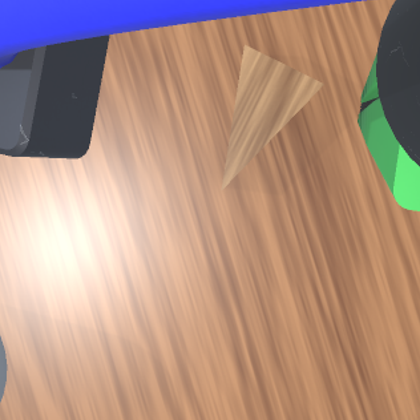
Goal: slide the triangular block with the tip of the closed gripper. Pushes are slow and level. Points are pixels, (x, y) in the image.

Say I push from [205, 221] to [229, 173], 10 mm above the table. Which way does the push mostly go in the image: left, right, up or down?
up

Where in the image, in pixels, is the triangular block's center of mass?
[262, 108]

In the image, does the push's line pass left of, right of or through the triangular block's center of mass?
Through it

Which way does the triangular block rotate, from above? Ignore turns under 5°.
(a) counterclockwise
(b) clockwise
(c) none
c
